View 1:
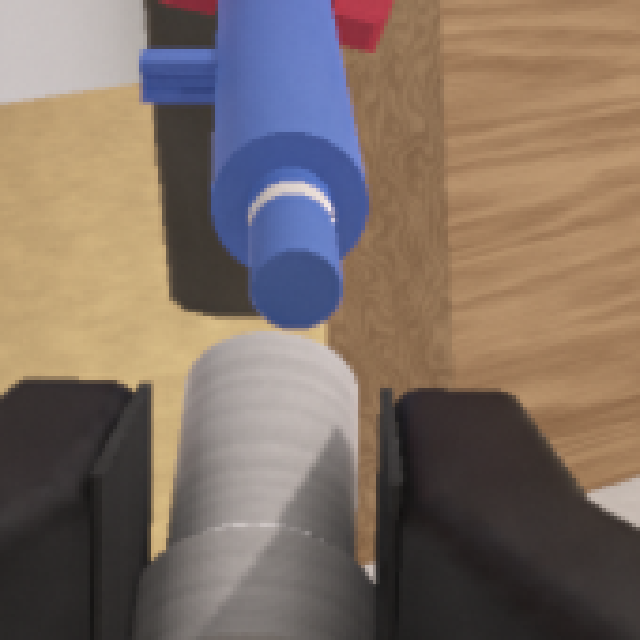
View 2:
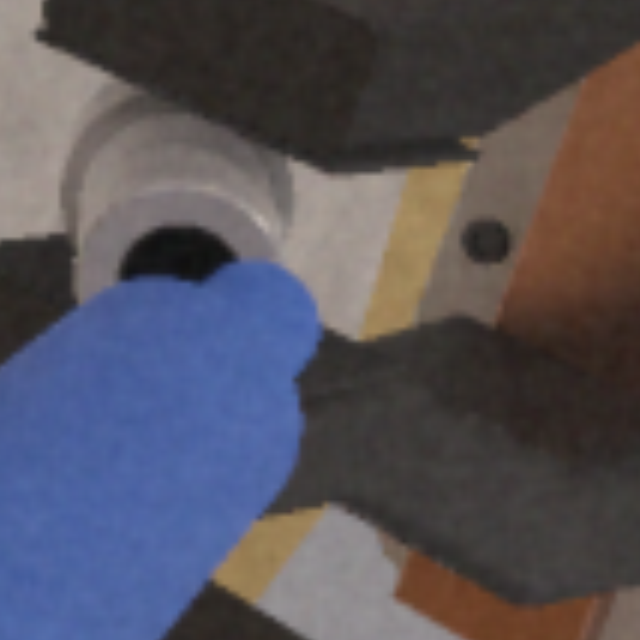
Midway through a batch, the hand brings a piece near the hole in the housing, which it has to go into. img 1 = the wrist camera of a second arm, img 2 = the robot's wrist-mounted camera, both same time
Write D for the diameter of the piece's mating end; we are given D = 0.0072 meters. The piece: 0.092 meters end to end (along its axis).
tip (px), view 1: [296, 290]
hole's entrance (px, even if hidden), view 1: [272, 389]
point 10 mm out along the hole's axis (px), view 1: [278, 299]
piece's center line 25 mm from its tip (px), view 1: [287, 173]
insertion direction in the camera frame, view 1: [0.01, 0.70, -0.72]
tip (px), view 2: [259, 318]
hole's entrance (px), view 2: [181, 285]
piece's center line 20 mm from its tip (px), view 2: [153, 421]
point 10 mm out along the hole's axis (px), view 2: [184, 338]
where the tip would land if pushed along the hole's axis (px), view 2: [254, 283]
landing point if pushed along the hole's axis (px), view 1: [293, 352]
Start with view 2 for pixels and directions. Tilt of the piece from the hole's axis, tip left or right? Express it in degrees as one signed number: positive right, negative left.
+18
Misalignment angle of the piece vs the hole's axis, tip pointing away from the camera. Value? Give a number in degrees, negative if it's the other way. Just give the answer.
+4
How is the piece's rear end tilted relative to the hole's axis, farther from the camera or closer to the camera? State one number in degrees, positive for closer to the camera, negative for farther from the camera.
+4
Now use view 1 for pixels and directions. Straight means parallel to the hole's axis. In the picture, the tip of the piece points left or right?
right
